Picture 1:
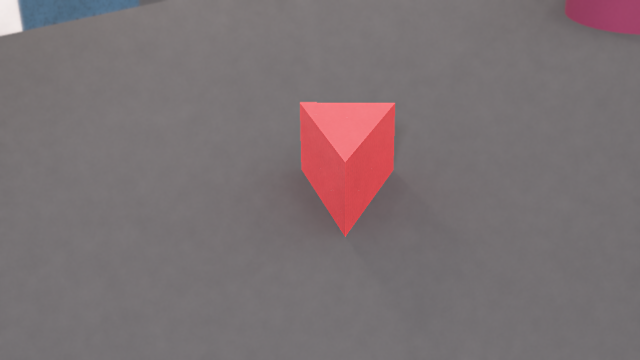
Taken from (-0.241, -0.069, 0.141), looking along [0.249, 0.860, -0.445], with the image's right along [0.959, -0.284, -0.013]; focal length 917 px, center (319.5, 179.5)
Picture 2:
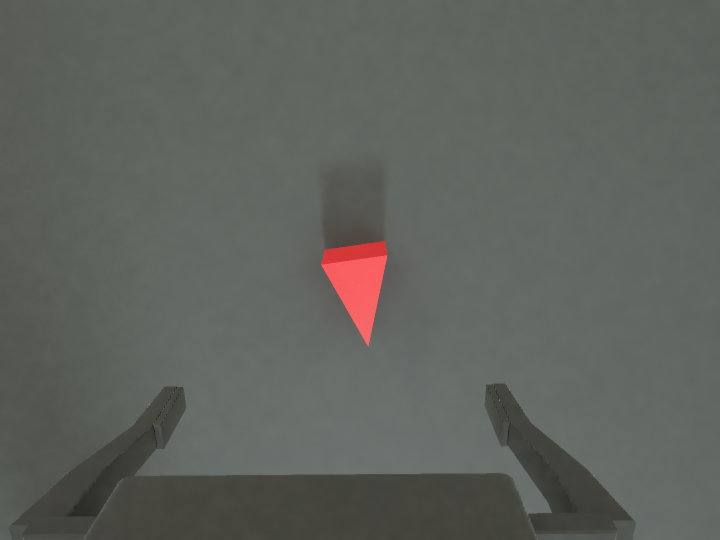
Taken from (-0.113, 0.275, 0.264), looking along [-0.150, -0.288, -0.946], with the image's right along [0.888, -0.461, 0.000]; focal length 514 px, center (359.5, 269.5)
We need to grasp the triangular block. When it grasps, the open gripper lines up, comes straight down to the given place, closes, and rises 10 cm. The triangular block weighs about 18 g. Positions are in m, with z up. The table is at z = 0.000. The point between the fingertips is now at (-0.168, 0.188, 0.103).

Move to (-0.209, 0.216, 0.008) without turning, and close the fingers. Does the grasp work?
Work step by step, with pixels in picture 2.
Open fingertips: (149, 287) and (352, 285)
Their height above the table: 0.008 m
Way in: a finger hits the triangular block at (353, 305).
Answer: No.

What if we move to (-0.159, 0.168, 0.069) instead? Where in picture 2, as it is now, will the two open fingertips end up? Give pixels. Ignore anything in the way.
(254, 381) and (504, 379)

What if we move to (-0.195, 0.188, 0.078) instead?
(151, 388) and (411, 386)

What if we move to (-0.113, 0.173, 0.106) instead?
(339, 371) and (650, 369)

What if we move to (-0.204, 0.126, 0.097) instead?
(201, 538) and (460, 536)

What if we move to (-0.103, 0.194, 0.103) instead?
(338, 306) and (657, 304)

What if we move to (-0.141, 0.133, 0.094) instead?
(326, 463) and (596, 461)

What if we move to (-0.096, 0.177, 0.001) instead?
(370, 252) and (573, 250)
